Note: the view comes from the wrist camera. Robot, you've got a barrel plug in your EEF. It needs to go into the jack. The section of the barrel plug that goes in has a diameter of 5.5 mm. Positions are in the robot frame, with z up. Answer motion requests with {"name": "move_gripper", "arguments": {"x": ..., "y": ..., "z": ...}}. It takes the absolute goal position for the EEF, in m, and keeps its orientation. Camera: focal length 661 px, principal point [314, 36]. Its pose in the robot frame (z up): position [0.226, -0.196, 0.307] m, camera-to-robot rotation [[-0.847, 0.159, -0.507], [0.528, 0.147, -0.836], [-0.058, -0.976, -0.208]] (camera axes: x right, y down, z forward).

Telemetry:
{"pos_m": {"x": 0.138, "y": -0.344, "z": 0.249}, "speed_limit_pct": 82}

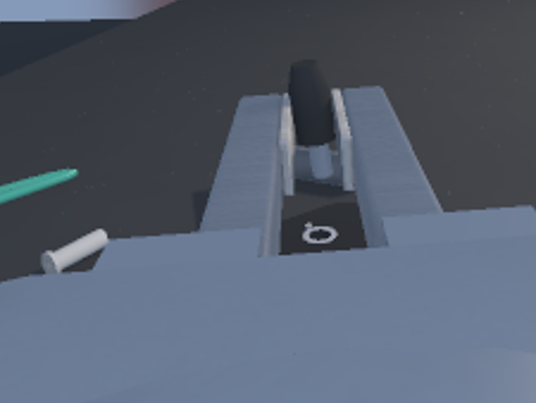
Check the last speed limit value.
82%
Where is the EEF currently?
{"x": 0.138, "y": -0.344, "z": 0.249}
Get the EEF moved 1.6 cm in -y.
{"name": "move_gripper", "arguments": {"x": 0.138, "y": -0.360, "z": 0.249}}
